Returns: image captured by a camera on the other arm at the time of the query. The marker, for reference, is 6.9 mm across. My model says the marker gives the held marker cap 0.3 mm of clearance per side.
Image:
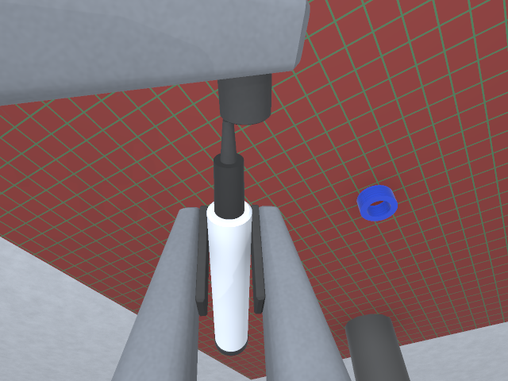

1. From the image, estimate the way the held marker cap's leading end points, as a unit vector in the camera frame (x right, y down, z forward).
[0.01, 0.78, 0.62]

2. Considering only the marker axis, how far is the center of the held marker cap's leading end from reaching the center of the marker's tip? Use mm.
1.3 mm

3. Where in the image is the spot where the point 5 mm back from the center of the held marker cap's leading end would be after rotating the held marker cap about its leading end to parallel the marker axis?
(246, 87)

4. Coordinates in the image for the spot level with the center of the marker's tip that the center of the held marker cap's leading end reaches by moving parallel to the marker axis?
(245, 120)

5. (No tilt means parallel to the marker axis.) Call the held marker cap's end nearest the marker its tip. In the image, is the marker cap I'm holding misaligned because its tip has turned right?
Yes

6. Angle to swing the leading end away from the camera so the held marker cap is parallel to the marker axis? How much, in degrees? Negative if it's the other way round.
-1
